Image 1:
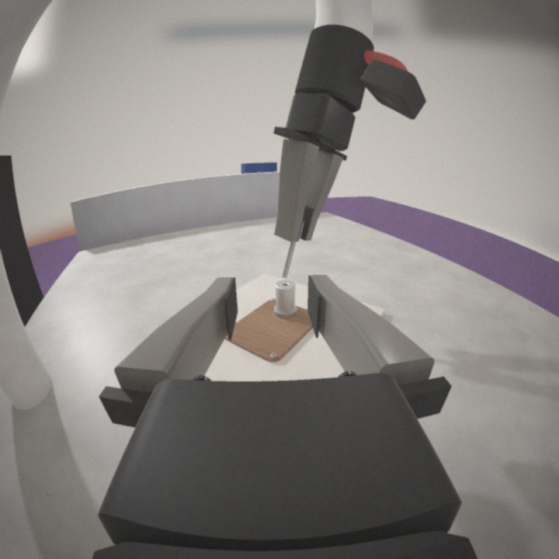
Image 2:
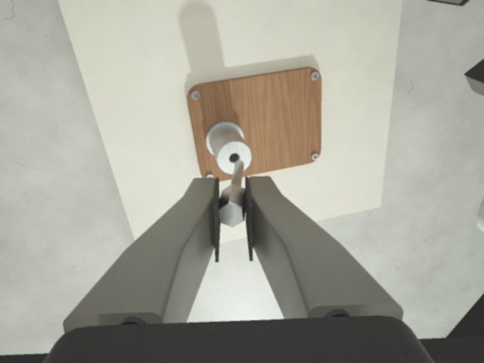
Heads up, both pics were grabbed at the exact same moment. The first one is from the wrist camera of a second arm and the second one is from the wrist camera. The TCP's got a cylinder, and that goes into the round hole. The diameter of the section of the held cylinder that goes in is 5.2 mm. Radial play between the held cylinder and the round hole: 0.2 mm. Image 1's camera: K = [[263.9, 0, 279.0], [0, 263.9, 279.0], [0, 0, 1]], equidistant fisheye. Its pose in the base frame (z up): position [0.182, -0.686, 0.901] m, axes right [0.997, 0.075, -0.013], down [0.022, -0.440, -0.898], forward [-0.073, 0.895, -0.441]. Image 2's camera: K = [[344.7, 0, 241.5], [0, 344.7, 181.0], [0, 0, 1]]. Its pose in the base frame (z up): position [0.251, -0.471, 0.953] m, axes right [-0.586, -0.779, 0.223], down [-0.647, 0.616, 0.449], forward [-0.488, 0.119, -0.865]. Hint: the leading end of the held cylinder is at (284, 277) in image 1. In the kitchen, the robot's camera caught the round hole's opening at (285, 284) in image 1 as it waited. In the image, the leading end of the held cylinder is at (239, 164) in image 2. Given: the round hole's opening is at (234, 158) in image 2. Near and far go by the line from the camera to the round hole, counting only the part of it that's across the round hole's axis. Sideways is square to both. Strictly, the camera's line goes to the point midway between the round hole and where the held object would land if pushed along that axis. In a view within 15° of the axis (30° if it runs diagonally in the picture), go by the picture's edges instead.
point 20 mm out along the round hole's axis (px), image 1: (285, 265)
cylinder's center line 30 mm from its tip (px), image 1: (292, 247)
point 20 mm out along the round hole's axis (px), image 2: (242, 173)
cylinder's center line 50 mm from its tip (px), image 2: (232, 206)
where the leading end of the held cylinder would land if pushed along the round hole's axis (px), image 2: (236, 158)
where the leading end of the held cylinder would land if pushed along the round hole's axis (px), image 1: (284, 284)
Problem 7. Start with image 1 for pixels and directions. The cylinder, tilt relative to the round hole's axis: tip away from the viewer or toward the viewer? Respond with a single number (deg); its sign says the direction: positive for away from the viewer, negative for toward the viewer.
-9
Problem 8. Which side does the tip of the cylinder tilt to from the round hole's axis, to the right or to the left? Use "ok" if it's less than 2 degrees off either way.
left
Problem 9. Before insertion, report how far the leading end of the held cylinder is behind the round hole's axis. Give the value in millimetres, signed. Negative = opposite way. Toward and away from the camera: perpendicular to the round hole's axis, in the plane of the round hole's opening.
-0.6
